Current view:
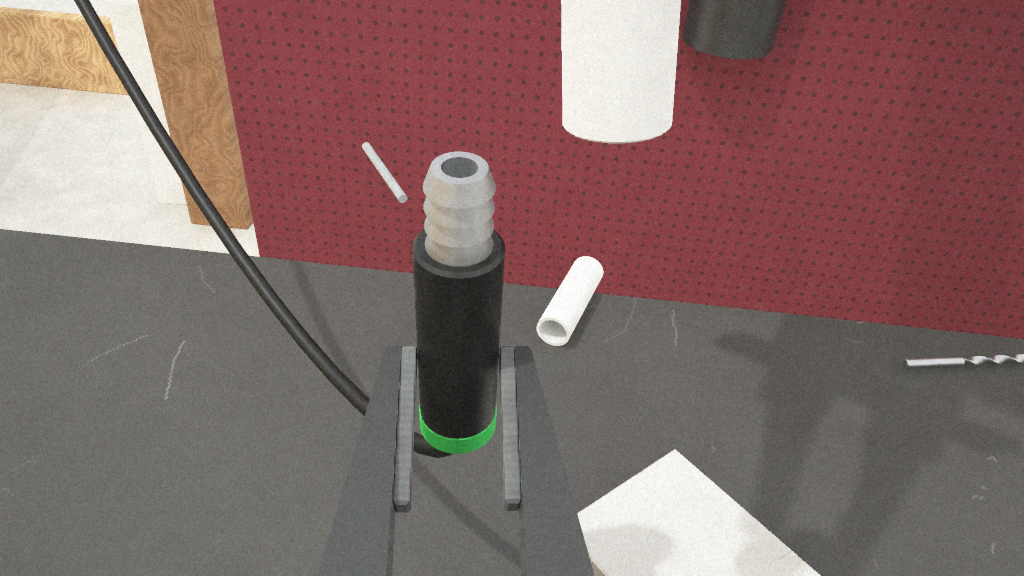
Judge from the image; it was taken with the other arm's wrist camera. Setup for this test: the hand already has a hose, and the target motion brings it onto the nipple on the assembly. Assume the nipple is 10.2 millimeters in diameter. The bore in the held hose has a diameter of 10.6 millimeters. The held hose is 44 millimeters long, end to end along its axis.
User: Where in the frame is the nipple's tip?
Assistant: (459, 167)
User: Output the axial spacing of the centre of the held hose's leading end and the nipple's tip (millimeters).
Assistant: 11 mm
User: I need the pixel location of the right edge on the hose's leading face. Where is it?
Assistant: (671, 122)
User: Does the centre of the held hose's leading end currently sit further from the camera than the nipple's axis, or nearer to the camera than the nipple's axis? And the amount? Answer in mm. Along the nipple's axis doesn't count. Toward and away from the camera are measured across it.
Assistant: nearer, 5 mm
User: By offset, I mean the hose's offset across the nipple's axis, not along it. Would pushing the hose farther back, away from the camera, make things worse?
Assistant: No
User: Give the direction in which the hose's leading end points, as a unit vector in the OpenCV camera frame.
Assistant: [0.05, 0.84, 0.54]
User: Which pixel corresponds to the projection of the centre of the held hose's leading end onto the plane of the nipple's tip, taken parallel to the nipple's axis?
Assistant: (603, 202)
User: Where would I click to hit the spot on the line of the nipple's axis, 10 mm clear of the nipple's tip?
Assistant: (460, 100)
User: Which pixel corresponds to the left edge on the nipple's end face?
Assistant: (430, 164)
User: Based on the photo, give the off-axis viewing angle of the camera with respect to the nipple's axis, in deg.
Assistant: 57°
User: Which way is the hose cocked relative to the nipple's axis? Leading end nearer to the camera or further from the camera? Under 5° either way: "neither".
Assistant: nearer
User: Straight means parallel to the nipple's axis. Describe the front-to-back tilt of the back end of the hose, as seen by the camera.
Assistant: Leaning away from the camera
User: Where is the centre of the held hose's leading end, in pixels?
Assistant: (616, 124)
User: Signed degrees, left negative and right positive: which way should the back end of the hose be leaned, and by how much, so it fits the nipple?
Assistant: +6°
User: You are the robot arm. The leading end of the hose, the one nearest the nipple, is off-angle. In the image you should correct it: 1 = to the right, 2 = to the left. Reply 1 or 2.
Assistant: 2
